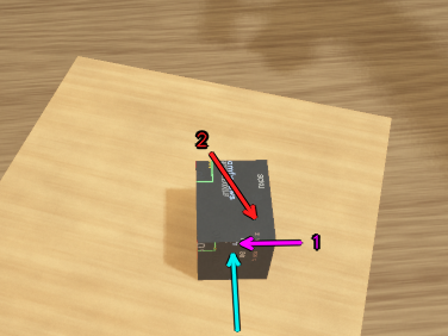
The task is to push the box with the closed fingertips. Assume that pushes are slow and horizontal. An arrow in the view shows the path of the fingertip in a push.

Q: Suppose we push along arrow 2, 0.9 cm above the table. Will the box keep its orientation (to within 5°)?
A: No.

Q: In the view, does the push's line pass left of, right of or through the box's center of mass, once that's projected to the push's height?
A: Right of it

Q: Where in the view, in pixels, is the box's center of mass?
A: [231, 221]

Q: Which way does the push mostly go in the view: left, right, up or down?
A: down

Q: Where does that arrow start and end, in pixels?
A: From [211, 153] to [254, 216]
